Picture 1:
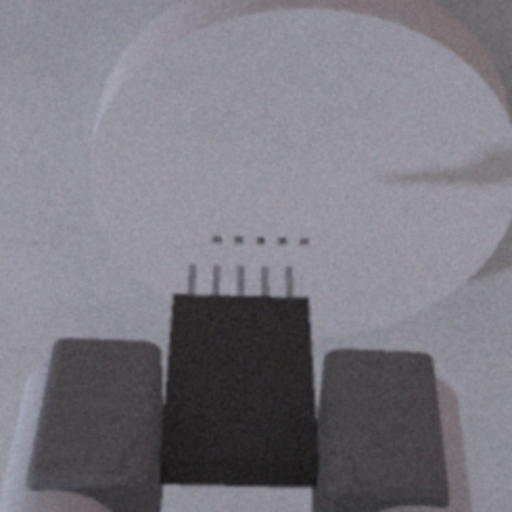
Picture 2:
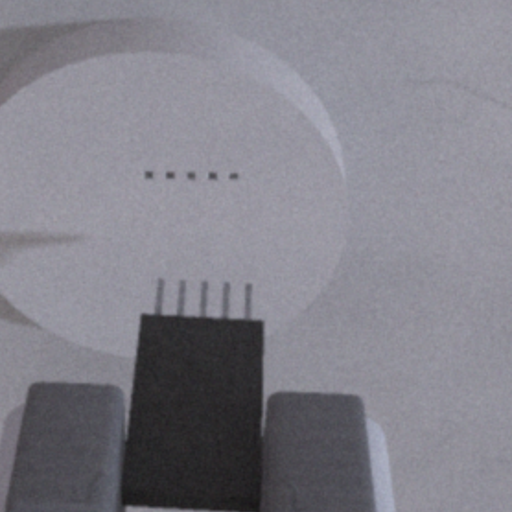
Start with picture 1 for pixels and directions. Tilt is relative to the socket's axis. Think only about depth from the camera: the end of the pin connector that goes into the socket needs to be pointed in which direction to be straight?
Toward the camera
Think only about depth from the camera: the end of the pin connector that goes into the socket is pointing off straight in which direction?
Away from the camera
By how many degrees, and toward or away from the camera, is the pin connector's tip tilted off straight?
6 degrees, away from the camera.
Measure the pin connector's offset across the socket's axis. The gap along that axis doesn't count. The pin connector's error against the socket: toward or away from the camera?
Toward
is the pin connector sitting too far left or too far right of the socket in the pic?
too far left
